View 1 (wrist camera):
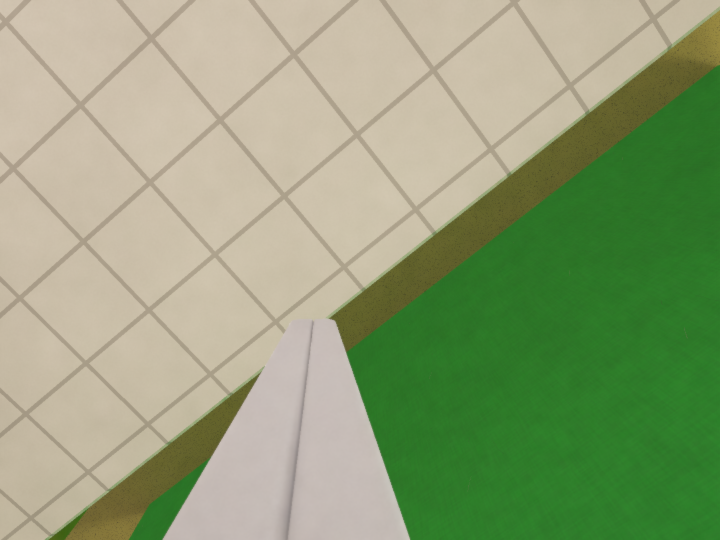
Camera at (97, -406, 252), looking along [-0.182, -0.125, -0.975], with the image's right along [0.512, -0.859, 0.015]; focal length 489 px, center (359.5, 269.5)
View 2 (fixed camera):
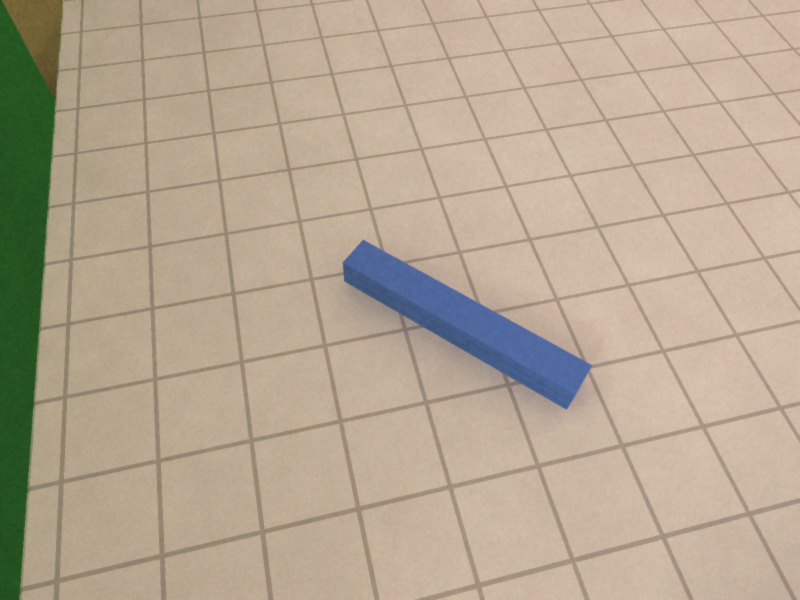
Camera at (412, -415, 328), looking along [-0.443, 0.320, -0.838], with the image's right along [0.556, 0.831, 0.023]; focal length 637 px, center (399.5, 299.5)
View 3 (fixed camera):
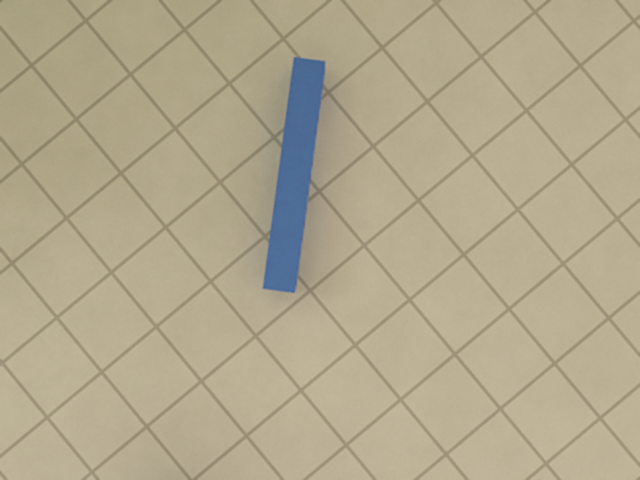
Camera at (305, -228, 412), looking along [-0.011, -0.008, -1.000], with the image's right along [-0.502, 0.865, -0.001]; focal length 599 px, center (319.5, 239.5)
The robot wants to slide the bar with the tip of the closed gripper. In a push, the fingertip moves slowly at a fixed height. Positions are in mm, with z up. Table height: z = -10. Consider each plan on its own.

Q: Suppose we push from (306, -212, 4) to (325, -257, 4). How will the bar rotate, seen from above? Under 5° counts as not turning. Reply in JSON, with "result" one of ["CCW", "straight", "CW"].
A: {"result": "CW"}

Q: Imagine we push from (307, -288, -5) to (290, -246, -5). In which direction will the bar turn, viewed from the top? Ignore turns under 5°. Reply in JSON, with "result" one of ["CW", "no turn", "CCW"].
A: {"result": "CCW"}

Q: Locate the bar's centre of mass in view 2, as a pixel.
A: (459, 320)
